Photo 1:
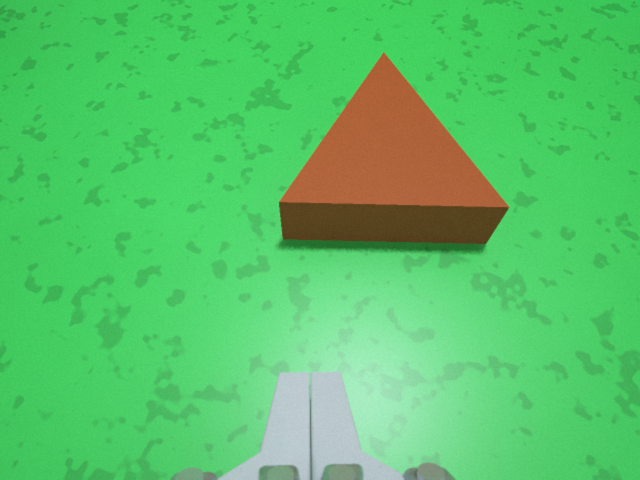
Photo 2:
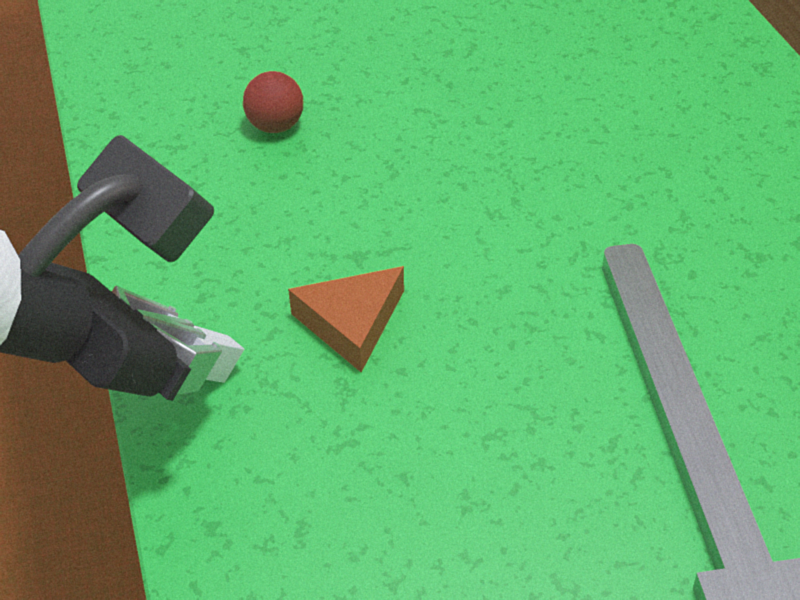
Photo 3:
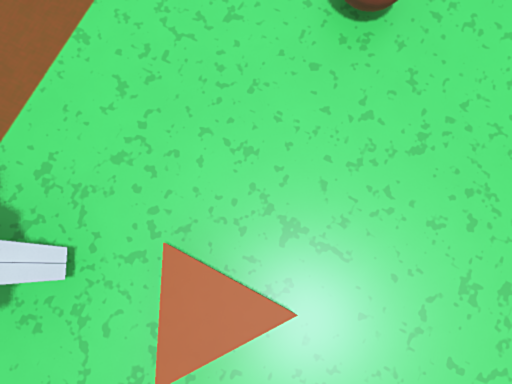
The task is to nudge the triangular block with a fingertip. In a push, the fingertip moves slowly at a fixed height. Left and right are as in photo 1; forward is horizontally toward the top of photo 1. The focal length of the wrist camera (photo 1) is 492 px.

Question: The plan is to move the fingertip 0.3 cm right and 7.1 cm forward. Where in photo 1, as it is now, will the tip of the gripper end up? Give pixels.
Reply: (320, 188)

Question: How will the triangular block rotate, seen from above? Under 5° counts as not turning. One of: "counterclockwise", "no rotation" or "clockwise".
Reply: clockwise
